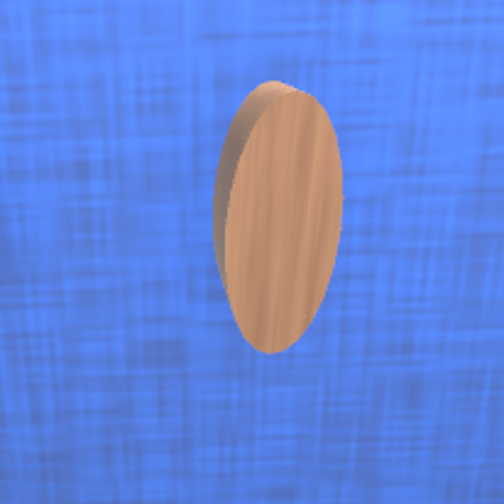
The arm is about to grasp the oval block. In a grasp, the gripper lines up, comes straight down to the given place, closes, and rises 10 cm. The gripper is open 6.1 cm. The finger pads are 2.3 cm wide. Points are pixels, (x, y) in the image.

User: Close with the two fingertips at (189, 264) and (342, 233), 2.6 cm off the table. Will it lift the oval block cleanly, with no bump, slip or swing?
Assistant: Yes
